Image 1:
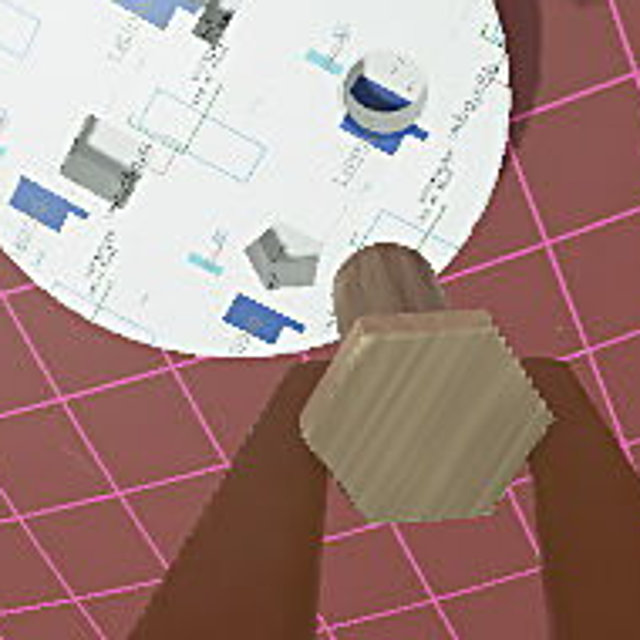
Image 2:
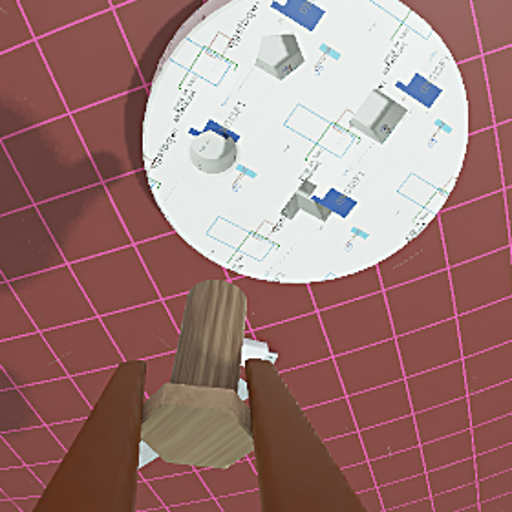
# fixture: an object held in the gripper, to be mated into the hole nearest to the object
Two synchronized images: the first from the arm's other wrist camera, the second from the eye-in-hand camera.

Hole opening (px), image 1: (385, 94)
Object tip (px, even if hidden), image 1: (383, 287)
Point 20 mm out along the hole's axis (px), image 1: (384, 128)
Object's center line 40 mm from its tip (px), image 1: (424, 415)
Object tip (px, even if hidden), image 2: (217, 295)
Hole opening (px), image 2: (213, 154)
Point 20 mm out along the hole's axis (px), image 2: (214, 178)
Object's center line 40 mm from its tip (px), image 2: (198, 424)
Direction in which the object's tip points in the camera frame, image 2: [0.12, -0.52, 0.85]
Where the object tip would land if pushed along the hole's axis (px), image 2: (213, 154)
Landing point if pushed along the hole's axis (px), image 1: (385, 94)
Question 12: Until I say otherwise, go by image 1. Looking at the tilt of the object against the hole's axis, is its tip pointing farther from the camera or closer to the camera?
Farther
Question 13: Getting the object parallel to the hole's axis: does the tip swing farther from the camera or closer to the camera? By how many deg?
Closer, 7 deg
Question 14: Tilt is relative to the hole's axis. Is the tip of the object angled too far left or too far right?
Too far left
